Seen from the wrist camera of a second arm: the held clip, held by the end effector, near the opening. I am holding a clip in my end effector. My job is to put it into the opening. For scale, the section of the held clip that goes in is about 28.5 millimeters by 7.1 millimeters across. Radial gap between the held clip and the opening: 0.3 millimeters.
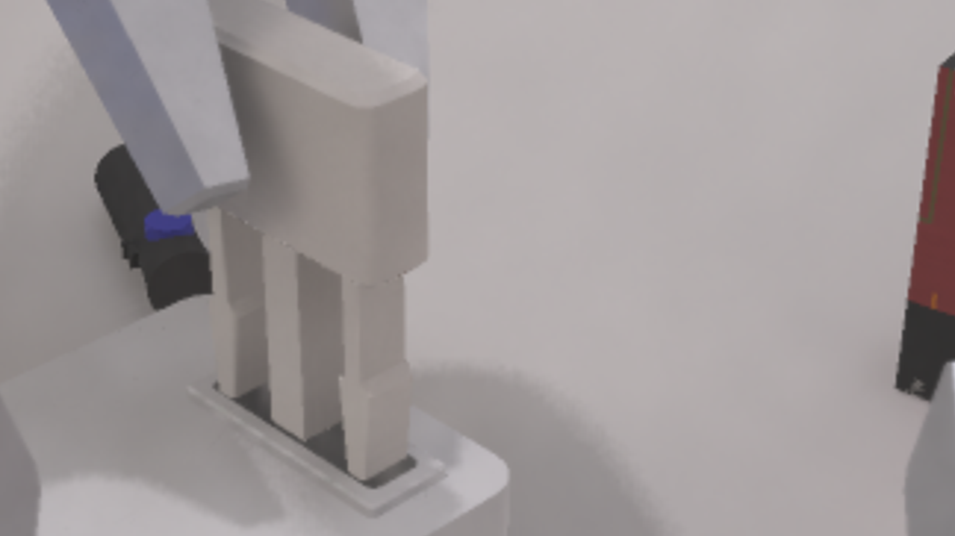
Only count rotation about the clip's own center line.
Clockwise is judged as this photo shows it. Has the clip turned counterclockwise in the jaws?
Yes
